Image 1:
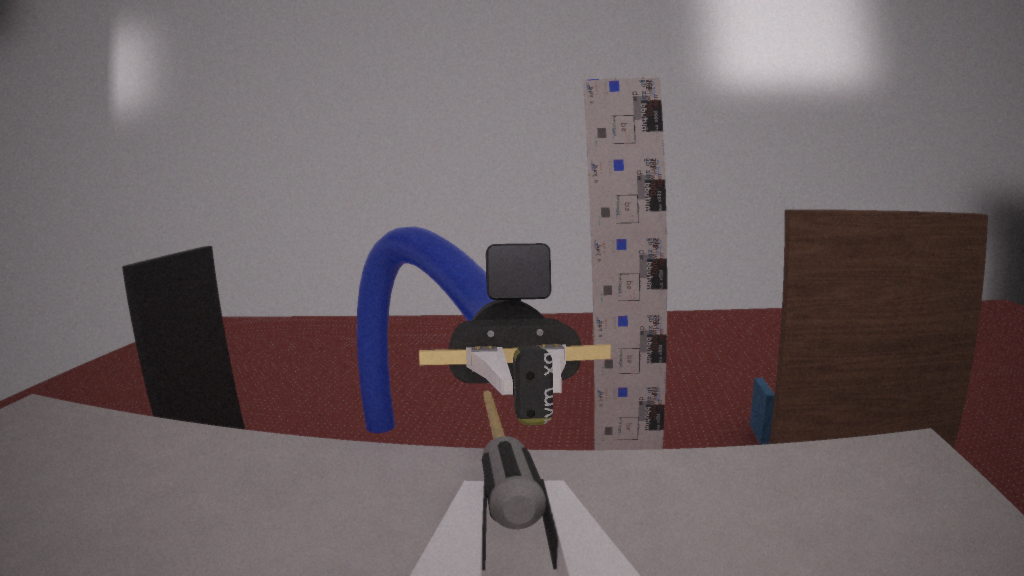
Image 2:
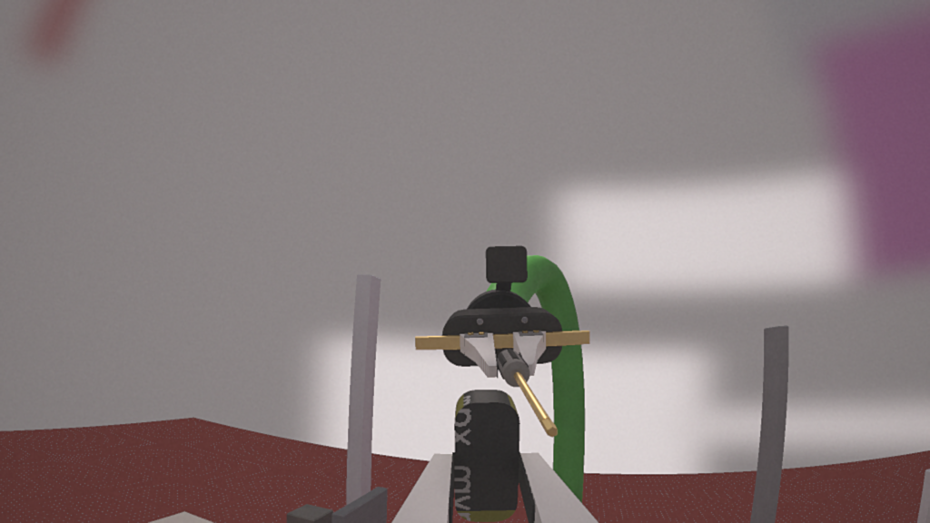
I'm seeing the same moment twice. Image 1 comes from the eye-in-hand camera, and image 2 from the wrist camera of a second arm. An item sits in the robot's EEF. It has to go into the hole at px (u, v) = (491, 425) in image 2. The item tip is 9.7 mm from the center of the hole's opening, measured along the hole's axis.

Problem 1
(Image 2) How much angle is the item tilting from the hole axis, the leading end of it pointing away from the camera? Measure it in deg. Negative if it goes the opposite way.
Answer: 1

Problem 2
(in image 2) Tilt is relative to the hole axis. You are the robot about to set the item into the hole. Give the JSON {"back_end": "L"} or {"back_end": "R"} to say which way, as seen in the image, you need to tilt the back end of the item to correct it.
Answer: {"back_end": "R"}

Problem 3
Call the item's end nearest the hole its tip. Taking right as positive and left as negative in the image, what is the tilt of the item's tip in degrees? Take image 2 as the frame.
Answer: 2°

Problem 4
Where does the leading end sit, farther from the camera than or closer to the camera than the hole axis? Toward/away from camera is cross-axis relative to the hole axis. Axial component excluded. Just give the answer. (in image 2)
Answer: farther

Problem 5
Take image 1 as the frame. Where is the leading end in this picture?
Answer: (487, 394)

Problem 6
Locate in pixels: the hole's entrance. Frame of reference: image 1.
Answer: (530, 375)

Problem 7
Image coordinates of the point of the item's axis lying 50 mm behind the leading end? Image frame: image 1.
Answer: (495, 423)

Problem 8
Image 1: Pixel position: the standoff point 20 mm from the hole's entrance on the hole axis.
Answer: (534, 384)

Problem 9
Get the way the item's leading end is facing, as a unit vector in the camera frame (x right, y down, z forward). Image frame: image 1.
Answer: [-0.10, -0.03, 0.99]

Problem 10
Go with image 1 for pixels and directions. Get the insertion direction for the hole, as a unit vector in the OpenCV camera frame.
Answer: [-0.07, -0.03, 1.00]

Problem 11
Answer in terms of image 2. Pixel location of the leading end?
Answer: (552, 432)

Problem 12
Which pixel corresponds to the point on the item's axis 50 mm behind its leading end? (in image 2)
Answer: (528, 393)

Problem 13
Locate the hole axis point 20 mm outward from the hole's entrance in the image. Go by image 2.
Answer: (488, 407)

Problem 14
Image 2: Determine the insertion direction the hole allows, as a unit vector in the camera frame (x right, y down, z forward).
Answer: [0.00, 0.00, -1.00]

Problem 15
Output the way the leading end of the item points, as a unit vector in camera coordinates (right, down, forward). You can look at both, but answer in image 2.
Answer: [0.03, 0.00, -1.00]

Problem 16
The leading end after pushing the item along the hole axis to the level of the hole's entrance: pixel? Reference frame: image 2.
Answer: (557, 442)

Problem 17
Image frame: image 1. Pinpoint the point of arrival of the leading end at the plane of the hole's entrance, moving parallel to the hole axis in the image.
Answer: (486, 389)
